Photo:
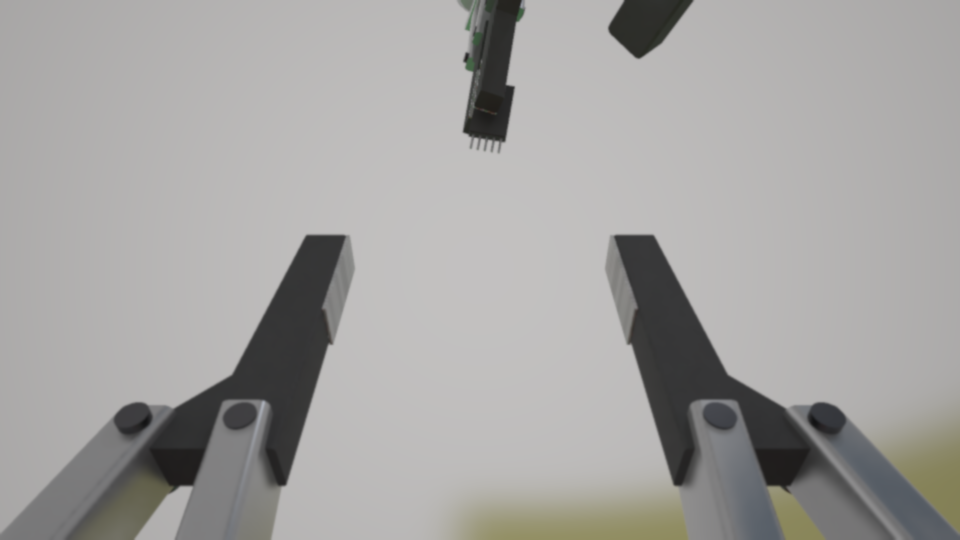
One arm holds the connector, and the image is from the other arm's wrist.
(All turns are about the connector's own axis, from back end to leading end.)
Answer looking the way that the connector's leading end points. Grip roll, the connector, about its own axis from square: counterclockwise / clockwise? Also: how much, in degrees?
clockwise, 14°
